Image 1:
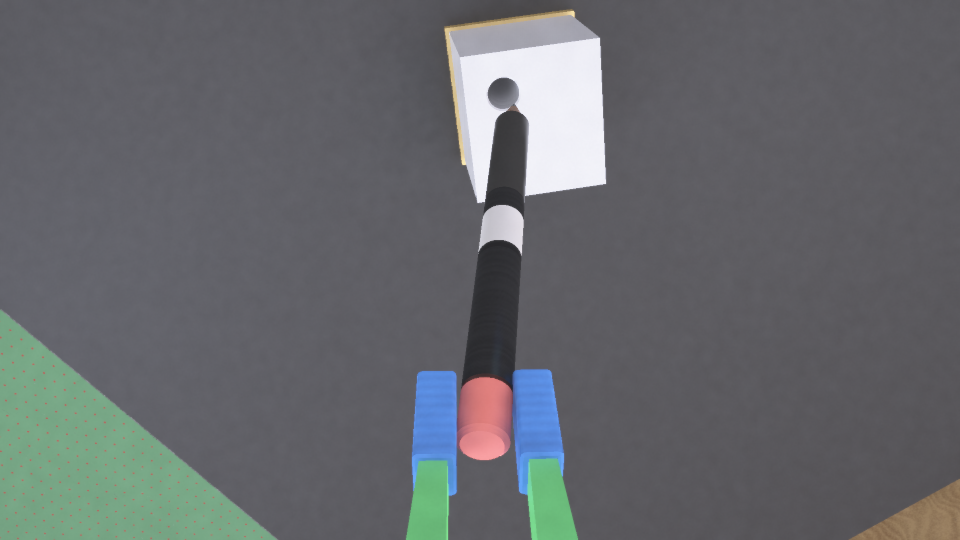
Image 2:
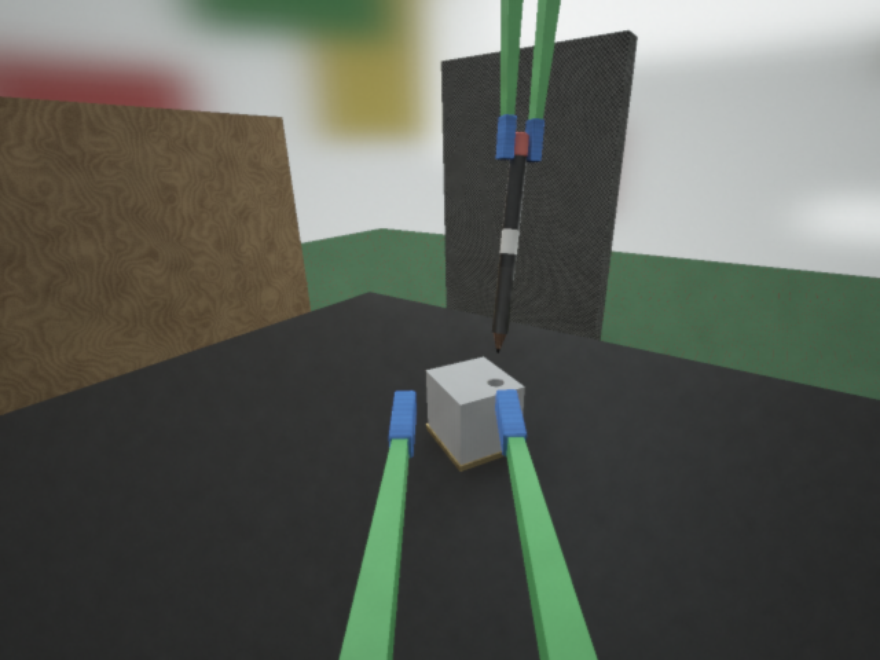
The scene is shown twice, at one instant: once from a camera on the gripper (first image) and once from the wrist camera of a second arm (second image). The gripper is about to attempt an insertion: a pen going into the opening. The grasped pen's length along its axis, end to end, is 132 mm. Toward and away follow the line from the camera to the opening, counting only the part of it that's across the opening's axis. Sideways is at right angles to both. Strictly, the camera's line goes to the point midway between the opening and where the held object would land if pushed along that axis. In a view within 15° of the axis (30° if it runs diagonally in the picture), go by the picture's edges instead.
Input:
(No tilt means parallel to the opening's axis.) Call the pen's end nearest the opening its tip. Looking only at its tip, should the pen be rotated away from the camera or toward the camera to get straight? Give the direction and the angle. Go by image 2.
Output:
Away from the camera, 16°

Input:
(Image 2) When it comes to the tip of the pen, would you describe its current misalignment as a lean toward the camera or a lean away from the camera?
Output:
Toward

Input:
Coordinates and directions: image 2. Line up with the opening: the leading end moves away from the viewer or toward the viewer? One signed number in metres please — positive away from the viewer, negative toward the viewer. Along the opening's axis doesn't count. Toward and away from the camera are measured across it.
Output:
+0.0019

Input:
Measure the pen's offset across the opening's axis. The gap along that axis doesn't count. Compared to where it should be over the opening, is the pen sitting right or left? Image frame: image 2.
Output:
right

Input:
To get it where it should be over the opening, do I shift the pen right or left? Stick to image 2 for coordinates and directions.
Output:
left

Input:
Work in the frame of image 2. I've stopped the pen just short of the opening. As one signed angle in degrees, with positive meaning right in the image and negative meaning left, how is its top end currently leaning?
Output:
4°

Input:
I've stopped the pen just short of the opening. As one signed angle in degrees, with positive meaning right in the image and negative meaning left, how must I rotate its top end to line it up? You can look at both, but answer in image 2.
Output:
-4°
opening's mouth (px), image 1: (503, 93)
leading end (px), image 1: (513, 105)
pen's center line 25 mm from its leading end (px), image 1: (510, 146)
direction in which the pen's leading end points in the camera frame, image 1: [0.08, -0.63, 0.77]
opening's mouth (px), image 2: (495, 382)
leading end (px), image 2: (497, 353)
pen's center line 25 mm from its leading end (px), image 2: (501, 313)
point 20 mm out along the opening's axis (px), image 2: (496, 354)
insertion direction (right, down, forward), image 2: [0.01, 0.92, 0.38]
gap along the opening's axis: 0.0217 m
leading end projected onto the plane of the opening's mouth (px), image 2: (497, 383)
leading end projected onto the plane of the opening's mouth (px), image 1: (503, 87)

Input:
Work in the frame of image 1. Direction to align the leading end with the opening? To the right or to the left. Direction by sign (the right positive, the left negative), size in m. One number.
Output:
-0.0010

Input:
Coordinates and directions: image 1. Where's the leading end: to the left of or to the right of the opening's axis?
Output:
right
